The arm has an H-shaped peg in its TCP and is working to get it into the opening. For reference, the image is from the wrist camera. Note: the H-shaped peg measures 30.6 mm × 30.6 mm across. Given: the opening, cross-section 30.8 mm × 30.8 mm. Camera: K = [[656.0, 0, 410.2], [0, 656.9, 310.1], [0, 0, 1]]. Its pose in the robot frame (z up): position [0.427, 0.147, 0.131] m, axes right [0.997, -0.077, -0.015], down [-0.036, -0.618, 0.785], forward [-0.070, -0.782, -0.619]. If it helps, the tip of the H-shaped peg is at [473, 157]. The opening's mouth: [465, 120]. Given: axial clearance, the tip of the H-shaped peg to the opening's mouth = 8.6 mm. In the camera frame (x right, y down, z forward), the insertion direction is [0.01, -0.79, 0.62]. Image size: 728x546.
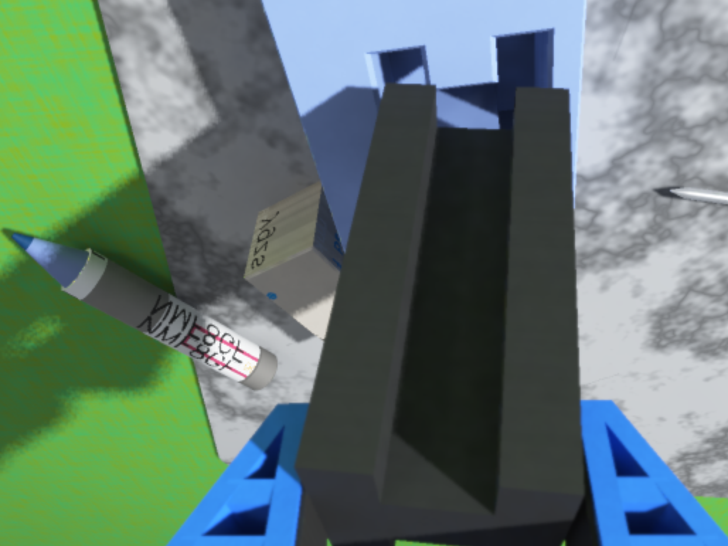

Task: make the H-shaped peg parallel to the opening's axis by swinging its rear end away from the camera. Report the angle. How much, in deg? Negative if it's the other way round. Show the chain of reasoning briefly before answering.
If it were straight, the H-shaped peg would be seen about 39° from end-on
It's seen about 41° from end-on
Its rear end leans 41 - 39 = 2° away from the camera, so its tip points towards the camera
Answer: -2

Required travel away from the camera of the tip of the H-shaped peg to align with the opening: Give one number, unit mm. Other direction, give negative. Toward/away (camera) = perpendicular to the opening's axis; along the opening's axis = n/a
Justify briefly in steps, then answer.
Tip at [473, 157], opening at [465, 120]
Gap along the axis ≈ 8.6 mm
Pushed straight in, it lands at [471, 128]
Its miss has a component of 8.9 px away from the camera
Scale that way ≈ 4.37 px/mm
Offset = 8.9 / 4.37 = 2.0 mm
Answer: -2.0

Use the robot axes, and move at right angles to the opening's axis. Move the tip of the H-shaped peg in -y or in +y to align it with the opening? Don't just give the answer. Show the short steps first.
Move right ≈ -1.0 mm, along [1.00, 0.05, 0.00]
Move away from the camera ≈ -2.0 mm, along [0.05, -1.00, 0.00]
y: -1.0 × 0.05 + -2.0 × -1.0 = 2.0 mm
Answer: +y

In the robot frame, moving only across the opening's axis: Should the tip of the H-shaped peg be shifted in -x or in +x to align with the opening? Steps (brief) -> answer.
Move right ≈ -1.0 mm, along [1.00, 0.05, 0.00]
Move away from the camera ≈ -2.0 mm, along [0.05, -1.00, 0.00]
x: -1.0 × 1.0 + -2.0 × 0.05 = -1.1 mm
Answer: -x

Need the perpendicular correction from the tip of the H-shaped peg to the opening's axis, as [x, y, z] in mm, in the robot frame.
[-1.1, 2.0, 0.0]

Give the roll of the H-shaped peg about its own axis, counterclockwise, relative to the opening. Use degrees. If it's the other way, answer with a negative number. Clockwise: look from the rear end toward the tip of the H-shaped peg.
-6

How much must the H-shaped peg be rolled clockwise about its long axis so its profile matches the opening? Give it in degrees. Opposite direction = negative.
-6

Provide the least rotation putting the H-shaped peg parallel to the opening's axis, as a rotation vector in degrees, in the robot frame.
[-2, 6, 0]

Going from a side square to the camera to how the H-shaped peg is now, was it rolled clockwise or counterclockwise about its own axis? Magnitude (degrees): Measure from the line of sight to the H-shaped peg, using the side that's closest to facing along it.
Counterclockwise, 3°
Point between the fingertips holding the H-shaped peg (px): [443, 431]
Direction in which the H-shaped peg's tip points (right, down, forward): [0.12, -0.80, 0.58]
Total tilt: 6°
